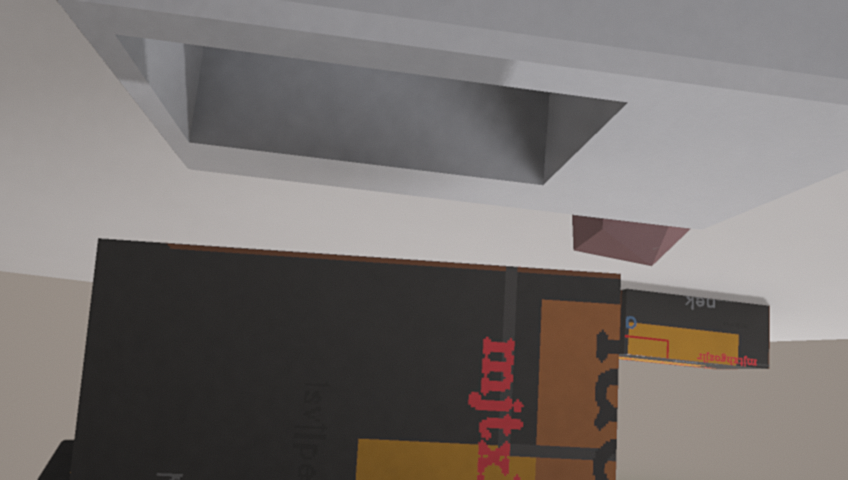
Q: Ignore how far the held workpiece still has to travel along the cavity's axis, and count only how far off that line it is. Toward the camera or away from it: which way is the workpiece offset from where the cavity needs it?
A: Toward
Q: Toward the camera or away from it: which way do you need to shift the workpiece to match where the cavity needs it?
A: Away
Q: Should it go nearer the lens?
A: No
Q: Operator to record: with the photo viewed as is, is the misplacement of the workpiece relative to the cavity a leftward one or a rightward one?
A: Rightward
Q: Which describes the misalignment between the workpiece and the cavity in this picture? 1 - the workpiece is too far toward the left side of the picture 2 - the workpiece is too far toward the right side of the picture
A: 2
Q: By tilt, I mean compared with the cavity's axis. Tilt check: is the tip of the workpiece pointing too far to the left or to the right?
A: left
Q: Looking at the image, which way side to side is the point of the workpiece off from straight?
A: Left
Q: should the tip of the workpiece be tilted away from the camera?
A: yes
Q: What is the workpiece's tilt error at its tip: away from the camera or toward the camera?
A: The tip is off by 3° toward the camera.
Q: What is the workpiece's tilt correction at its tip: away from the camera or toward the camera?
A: The tip needs 3° away from the camera.
